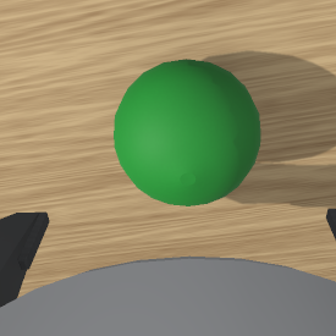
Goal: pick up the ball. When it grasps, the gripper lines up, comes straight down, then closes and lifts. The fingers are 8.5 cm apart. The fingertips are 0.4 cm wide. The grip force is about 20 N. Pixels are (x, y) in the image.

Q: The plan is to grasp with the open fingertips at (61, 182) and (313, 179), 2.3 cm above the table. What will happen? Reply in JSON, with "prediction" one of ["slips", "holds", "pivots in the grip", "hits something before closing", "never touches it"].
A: {"prediction": "slips"}
